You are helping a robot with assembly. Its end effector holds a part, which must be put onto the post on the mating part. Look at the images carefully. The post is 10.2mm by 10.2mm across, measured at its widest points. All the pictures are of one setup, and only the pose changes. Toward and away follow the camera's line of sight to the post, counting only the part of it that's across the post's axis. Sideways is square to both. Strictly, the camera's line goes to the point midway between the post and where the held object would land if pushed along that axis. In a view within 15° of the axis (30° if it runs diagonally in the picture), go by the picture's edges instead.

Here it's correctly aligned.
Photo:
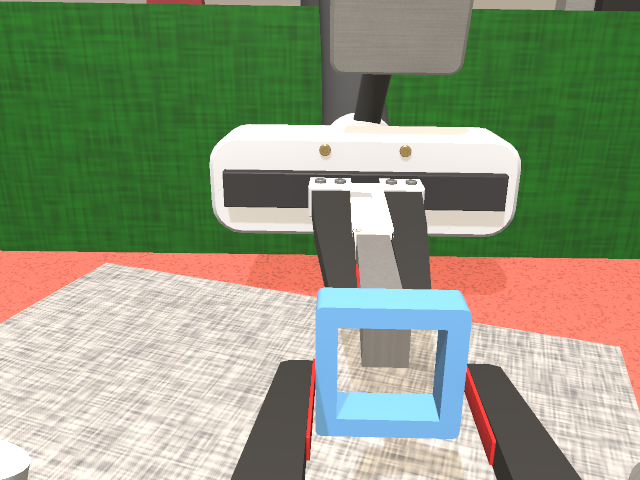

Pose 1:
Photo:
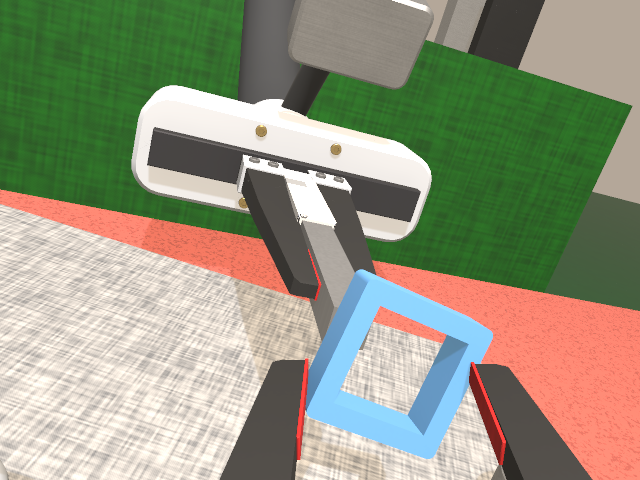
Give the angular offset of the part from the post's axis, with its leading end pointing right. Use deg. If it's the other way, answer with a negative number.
-7.4
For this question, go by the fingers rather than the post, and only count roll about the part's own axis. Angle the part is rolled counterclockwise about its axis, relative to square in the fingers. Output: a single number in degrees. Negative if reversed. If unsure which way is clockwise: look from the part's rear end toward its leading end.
-25.1
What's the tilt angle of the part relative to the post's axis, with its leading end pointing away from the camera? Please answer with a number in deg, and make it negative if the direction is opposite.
10.7
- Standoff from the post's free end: 14.4 mm

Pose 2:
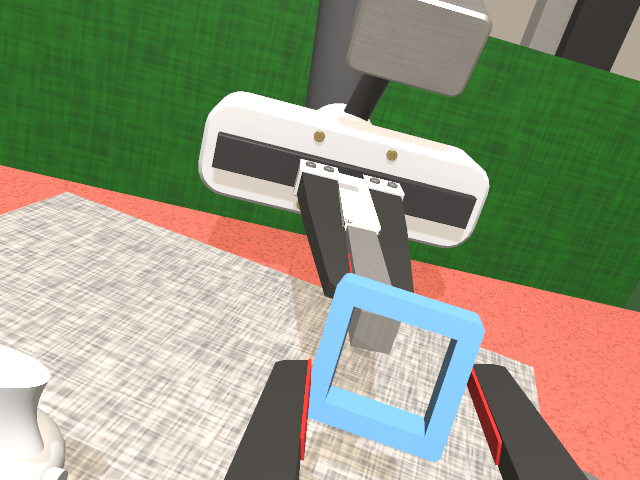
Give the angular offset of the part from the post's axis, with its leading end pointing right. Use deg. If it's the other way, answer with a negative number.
7.4
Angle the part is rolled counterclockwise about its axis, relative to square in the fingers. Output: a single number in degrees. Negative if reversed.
-15.4
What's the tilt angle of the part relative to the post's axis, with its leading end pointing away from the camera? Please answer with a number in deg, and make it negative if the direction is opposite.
17.4
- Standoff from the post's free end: 17.8 mm
